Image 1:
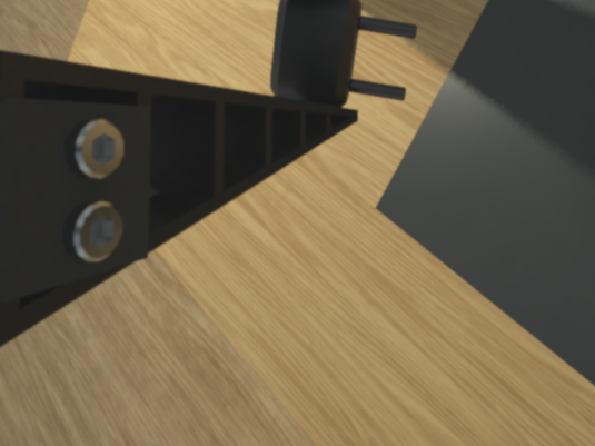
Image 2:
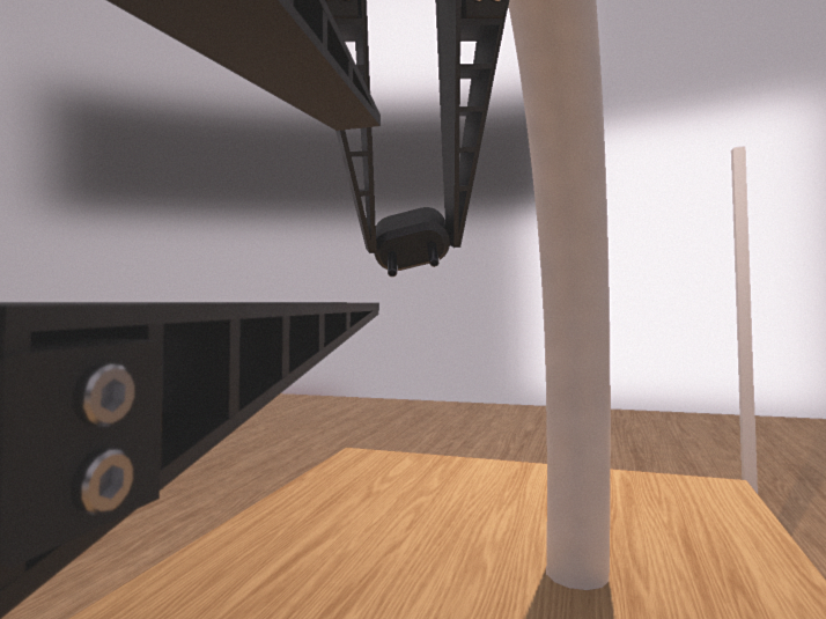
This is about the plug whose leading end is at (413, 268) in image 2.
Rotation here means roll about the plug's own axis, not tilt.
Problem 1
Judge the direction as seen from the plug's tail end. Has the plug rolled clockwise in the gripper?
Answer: yes
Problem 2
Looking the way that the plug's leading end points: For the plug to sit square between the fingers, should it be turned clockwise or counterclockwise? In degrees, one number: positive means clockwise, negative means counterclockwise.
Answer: -16
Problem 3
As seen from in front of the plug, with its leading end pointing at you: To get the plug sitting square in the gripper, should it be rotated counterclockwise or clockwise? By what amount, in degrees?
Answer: 16° clockwise
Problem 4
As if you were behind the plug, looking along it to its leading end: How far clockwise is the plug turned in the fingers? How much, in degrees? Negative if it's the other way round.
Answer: 16
